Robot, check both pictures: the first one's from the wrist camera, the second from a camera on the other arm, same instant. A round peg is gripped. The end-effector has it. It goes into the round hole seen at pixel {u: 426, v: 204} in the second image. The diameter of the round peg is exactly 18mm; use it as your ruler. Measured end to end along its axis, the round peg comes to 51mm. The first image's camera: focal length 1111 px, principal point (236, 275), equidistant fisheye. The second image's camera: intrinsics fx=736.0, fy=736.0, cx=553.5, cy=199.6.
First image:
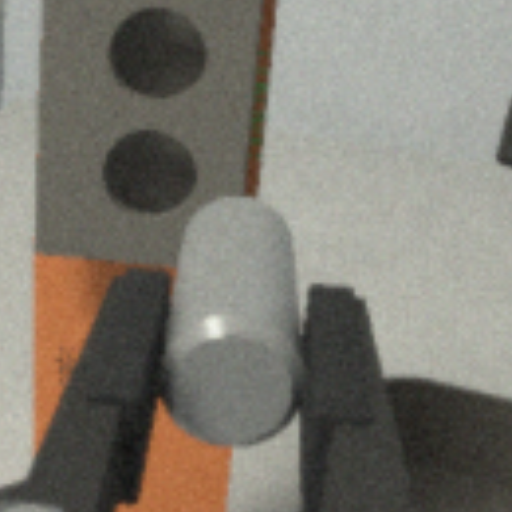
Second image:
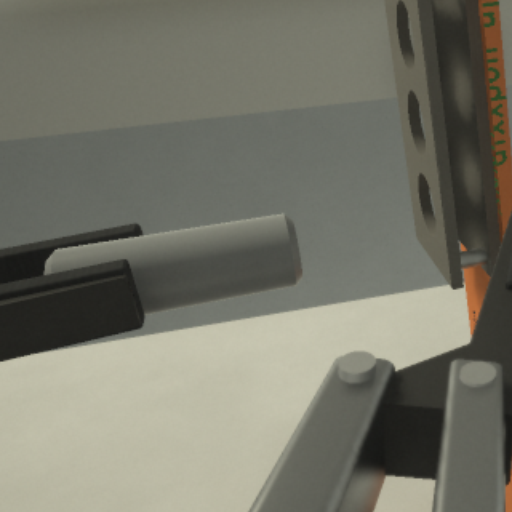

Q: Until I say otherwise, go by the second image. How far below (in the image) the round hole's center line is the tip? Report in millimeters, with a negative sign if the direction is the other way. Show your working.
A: Tip at (297, 248), round hole at (426, 204)
Gap along the axis ≈ 37.1 mm
Pushed straight in, it lands at (443, 218)
Its miss has a component of 16.7 px toward the bottom of the picture
Scale that way ≈ 3.63 px/mm
Offset = 16.7 / 3.63 = 4.6 mm
Final answer: +4.6
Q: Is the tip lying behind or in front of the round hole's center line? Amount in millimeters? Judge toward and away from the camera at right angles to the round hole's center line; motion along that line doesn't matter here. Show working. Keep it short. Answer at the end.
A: The second image: tip at (297, 248), round hole at (426, 204)
The first image: tip at (237, 245), round hole at (149, 175)
Let g be the gap along the axis, d the offset away from the second image's camera, and s the offset downward in the second image
s ≈ 4.6 mm
In the second image it looks 32.9 mm out along the axis: 0.98 g + 0.2 d = 32.9
In the first image it looks 17.2 mm across the axis (right is positive): -0.82 d + 0.57 s = 17.2
Solving: g = 37.2 mm, d = -17.8 mm
Final answer: In front, 17.8 mm
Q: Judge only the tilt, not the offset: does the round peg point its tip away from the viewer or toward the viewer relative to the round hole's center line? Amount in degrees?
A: Away, 2 deg
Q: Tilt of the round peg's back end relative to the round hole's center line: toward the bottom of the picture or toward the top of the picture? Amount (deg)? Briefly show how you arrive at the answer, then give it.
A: Tip at (297, 248)
30 mm back along its center line: (161, 272)
If it were straight, that would be at (162, 276)
The difference has a component of 4.1 px toward the top of the picture
At about 4.33 px/mm, that's 4.1 / 4.33 = 0.9 mm
Its back end leans asin(0.9 / 30) = 2° that way, so its tip points toward the bottom of the picture
Final answer: Up, 2 deg
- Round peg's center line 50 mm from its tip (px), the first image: (231, 386)
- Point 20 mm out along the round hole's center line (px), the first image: (137, 210)
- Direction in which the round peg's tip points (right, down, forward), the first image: [0.02, -0.36, 0.93]
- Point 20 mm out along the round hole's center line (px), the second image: (356, 218)
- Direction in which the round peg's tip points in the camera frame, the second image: [0.91, -0.16, 0.38]
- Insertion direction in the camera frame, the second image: [0.91, -0.19, 0.36]
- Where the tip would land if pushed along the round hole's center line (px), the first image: (243, 174)
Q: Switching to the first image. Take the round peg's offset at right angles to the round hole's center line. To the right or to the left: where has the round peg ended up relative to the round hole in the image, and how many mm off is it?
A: To the right, 17.9 mm
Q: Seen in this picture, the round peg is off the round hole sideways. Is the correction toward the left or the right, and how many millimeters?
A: Toward the left, 17.9 mm
